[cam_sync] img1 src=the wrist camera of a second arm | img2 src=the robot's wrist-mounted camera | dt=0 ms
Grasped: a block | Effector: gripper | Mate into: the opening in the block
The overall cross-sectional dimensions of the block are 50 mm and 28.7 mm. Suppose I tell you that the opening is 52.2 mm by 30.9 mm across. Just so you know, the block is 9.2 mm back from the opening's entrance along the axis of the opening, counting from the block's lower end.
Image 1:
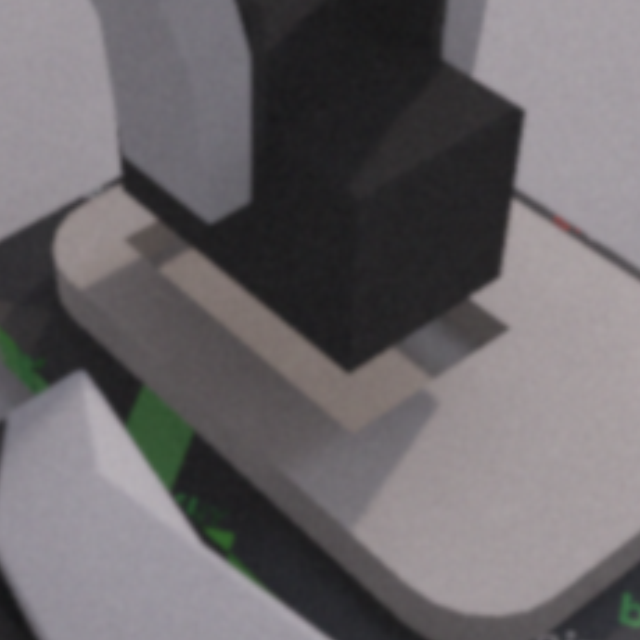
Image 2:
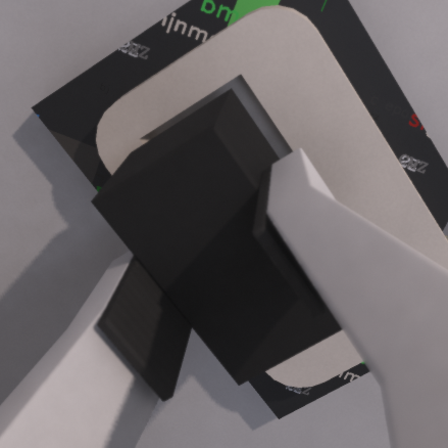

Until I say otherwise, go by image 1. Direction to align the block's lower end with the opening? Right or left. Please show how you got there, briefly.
Leading end at (303, 236), opening at (309, 282)
Gap along the axis ≈ 9.2 mm
Pushed straight in, it lands at (302, 281)
Its miss has a component of 6.8 px left
Scale that way ≈ 6.71 px/mm
Offset = 6.8 / 6.71 = 1.0 mm
So: Right
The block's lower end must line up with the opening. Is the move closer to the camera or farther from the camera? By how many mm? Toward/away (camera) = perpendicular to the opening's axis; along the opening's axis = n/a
0.0 mm
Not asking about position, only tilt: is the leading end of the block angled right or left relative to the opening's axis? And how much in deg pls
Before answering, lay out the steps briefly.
Leading end at (303, 236)
30 mm back along its center line: (308, 67)
If it were straight, that would be at (308, 67)
The difference has a component of 0.0 px left
At about 7.62 px/mm, that's 0.0 / 7.62 = 0.0 mm
Its tail end leans asin(0.0 / 30) = 0° that way
So: 0°
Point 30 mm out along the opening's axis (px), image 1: (314, 123)
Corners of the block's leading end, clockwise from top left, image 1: (128, 194), (265, 120), (493, 280), (348, 373)
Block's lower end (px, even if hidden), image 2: (241, 203)
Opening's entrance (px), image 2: (248, 189)
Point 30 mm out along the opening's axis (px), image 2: (237, 243)
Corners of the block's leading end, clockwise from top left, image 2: (135, 152), (231, 91), (340, 251), (250, 303)
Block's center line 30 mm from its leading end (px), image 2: (227, 264)
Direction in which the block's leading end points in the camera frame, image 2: [-0.01, -0.31, 0.95]
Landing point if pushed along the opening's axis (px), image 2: (244, 189)
